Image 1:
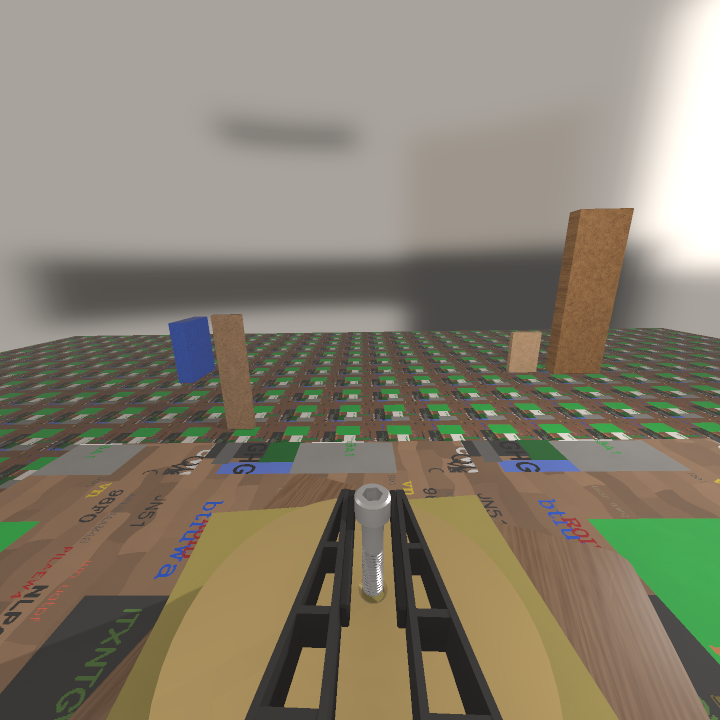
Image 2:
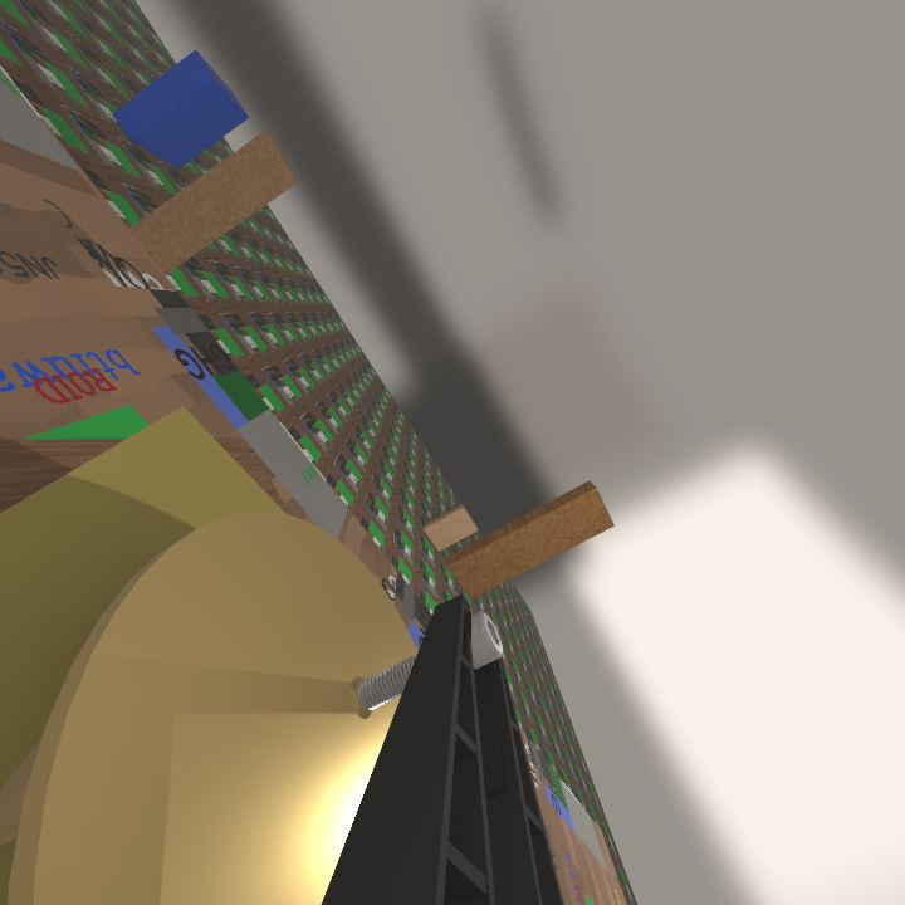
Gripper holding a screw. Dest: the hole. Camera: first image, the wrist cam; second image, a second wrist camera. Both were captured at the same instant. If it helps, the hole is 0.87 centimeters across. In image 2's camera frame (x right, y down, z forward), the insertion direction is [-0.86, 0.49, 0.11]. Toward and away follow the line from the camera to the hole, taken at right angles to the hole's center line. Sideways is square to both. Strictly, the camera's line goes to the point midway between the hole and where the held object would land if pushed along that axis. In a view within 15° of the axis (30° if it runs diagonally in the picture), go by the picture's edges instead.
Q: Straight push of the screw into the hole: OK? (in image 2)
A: Yes. It's lined up and straight, so slide it straight in.
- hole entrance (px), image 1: (372, 588)
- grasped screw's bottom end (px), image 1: (372, 586)
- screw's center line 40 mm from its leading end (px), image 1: (372, 497)
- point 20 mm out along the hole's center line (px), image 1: (372, 546)
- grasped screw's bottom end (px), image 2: (365, 695)
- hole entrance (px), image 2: (361, 696)
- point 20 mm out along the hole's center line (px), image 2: (421, 667)
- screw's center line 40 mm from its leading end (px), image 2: (488, 634)
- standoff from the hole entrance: 1 mm
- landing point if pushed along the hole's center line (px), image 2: (361, 697)
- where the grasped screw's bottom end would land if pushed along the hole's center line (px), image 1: (372, 589)
